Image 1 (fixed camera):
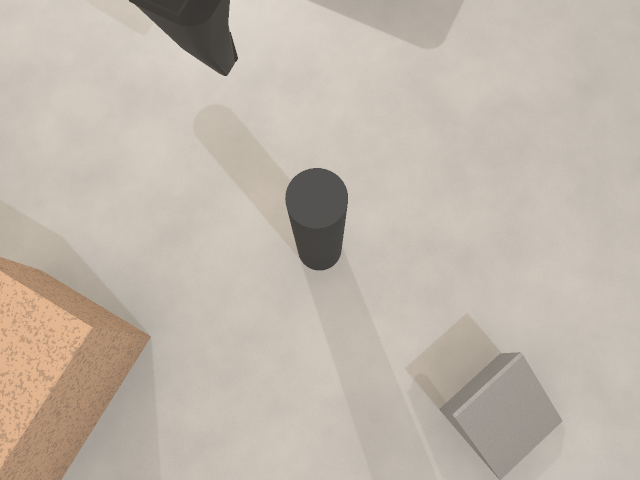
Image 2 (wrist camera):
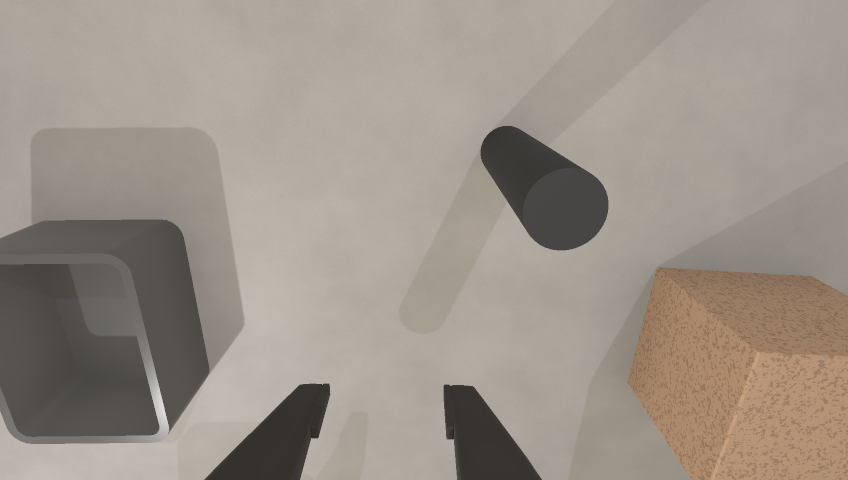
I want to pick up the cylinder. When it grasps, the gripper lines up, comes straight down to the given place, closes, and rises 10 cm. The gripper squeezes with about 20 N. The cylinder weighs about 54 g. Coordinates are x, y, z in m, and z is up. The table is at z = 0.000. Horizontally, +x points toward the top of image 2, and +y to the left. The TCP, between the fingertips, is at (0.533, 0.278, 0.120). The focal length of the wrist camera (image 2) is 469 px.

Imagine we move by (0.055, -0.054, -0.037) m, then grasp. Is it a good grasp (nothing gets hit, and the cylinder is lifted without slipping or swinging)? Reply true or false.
true

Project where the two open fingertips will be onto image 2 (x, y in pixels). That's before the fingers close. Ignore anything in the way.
(489, 196) and (591, 198)

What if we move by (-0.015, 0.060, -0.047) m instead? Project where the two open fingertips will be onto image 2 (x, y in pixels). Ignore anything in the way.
(211, 348) and (297, 349)

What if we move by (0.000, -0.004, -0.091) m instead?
(370, 273) and (443, 274)
